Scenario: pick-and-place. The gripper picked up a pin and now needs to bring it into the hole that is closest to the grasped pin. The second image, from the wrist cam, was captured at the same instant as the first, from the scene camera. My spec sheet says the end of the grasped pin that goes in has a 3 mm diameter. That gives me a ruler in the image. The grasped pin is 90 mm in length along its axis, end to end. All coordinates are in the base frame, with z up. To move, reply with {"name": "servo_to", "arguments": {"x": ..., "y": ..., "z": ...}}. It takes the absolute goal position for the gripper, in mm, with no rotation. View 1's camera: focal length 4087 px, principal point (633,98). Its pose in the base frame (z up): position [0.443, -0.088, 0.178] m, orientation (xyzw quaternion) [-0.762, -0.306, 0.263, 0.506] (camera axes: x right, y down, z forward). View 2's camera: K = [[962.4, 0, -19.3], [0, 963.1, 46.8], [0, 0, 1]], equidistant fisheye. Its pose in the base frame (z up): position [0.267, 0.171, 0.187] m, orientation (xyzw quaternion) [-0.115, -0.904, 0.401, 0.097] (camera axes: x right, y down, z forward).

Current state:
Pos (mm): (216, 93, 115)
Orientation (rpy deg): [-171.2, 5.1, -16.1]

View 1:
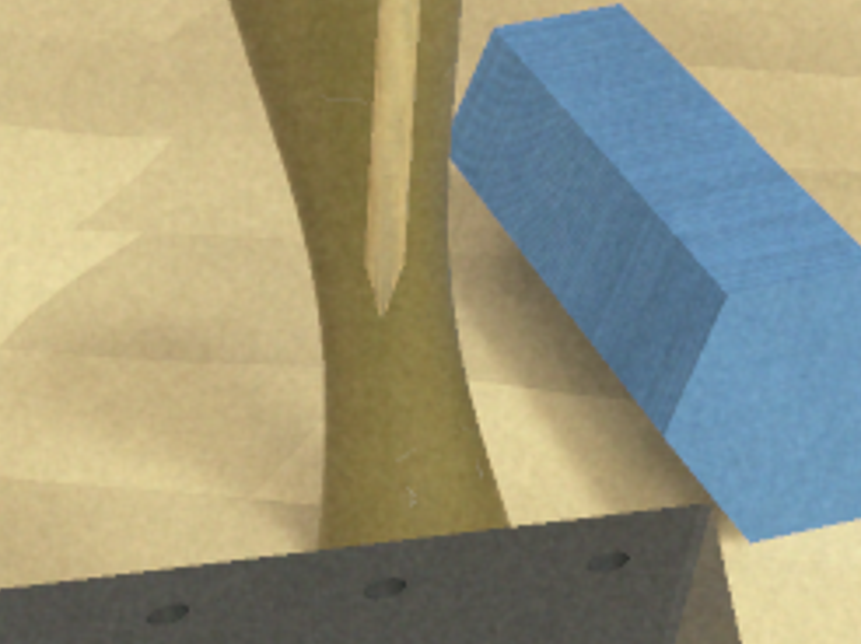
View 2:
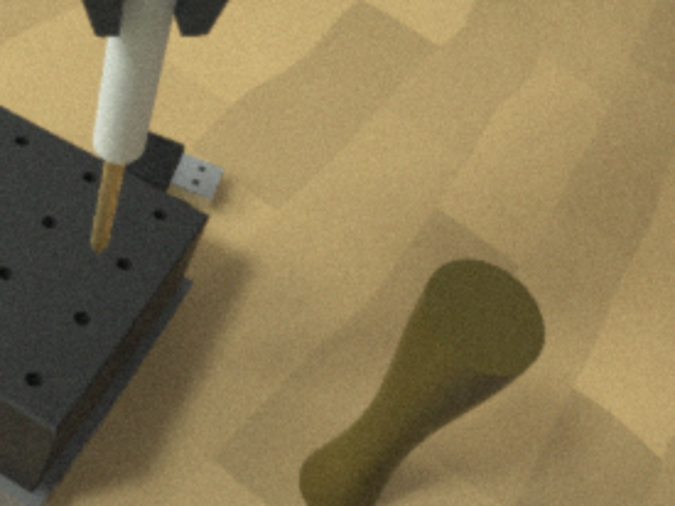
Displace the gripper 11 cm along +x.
{"name": "servo_to", "arguments": {"x": 326, "y": 93, "z": 115}}
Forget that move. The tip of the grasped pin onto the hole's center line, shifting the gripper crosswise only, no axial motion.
{"name": "servo_to", "arguments": {"x": 212, "y": 90, "z": 114}}
